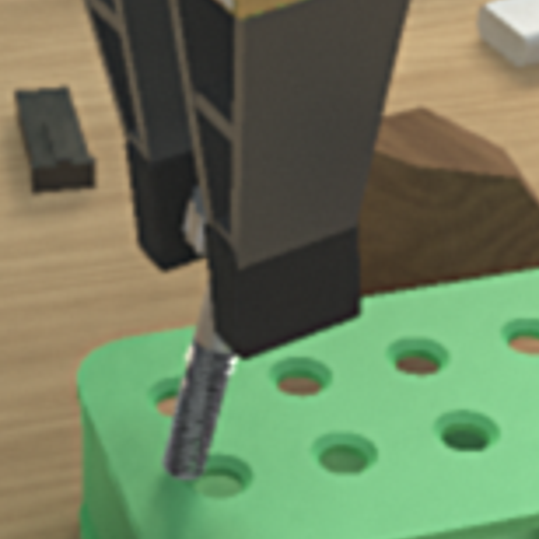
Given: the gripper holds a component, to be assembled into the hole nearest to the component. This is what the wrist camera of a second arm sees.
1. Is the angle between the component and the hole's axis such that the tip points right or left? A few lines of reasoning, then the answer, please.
Tip at (182, 467)
20 mm back along its center line: (214, 346)
If it were straight, that would be at (186, 344)
The difference has a component of 28.0 px right
At about 7.96 px/mm, that's 28.0 / 7.96 = 3.5 mm
Its top leans asin(3.5 / 20) = 10° that way, so its tip points left
Answer: Left
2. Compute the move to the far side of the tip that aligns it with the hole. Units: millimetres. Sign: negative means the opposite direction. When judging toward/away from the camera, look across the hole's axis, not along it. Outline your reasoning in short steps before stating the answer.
Tip at (182, 467), hole at (218, 475)
Gap along the axis ≈ 0.6 mm
Pushed straight in, it lands at (182, 471)
Its miss has a component of 3.5 px to the far side
Scale that way ≈ 4.82 px/mm
Offset = 3.5 / 4.82 = 0.7 mm
Answer: -0.7
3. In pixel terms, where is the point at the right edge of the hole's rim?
(244, 476)
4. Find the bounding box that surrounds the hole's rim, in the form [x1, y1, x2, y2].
[193, 459, 244, 492]
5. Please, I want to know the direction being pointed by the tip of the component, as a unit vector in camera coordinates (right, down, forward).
[-0.19, 0.70, 0.69]
